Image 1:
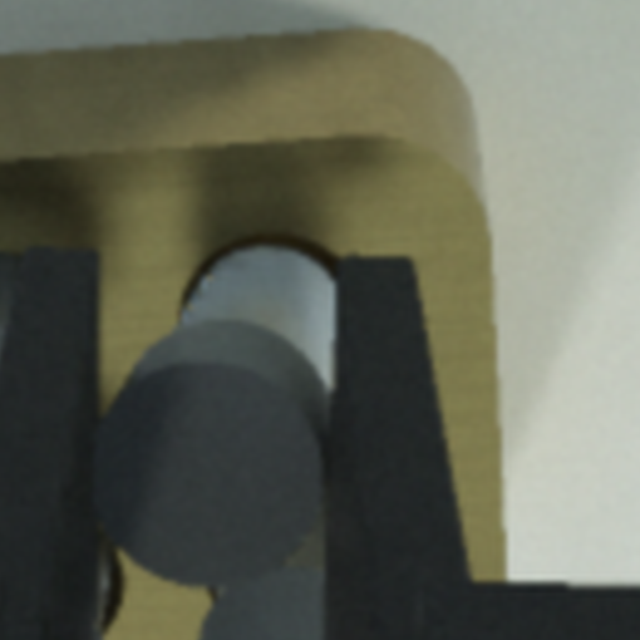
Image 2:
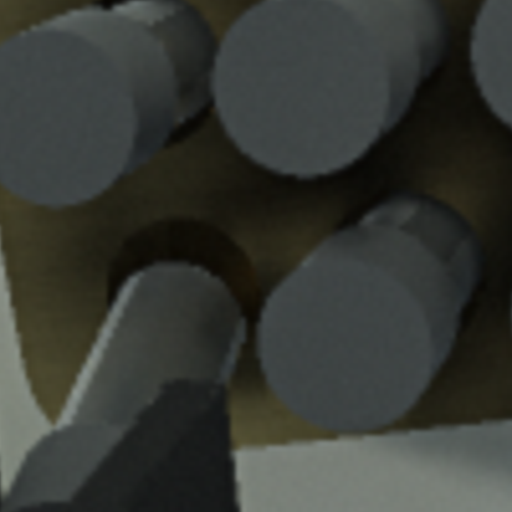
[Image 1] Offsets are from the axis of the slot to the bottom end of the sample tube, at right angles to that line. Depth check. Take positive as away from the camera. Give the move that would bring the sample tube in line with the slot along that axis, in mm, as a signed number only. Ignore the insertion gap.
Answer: +1.0
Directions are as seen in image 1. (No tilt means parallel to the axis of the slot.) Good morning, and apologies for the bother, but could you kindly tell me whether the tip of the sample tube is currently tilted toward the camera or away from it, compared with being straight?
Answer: Away
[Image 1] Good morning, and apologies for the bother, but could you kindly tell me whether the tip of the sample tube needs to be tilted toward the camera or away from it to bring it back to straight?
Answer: Toward
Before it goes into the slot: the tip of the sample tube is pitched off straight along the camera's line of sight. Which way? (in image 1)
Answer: Away from the lens
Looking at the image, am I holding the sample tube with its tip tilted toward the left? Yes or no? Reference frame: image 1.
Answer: No
